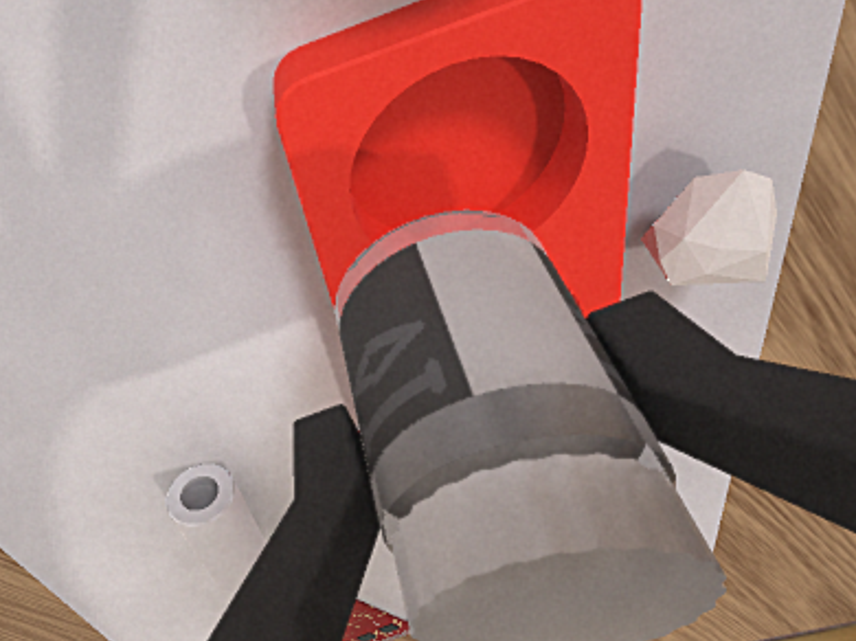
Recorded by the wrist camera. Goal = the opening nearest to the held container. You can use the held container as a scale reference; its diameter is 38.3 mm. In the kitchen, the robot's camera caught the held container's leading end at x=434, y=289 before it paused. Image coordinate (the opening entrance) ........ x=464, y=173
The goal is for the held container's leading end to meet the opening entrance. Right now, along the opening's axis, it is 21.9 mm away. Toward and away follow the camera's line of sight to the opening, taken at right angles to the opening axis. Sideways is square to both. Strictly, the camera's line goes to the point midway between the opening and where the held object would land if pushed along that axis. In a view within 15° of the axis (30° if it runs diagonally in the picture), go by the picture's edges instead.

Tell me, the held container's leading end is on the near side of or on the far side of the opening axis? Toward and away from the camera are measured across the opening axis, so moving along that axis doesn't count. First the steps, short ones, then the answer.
Leading end at x=434, y=289, opening at x=464, y=173
Gap along the axis ≈ 21.9 mm
Pushed straight in, it lands at x=413, y=226
Its miss has a component of 27.8 px to the far side
Scale that way ≈ 4.0 px/mm
Offset = 27.8 / 4.0 = 7.0 mm
Final answer: Far side
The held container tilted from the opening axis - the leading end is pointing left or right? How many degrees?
1° left
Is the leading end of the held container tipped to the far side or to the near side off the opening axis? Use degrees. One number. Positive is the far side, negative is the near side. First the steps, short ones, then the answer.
If it were straight, the held container would be seen about 41° from end-on
It's seen about 44° from end-on
Its rear end leans 44 - 41 = 3° to the far side, so its leading end points to the near side
Final answer: -3
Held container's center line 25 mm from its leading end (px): x=472, y=388
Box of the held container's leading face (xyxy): [344, 213, 529, 352]
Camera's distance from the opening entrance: 14.7 cm
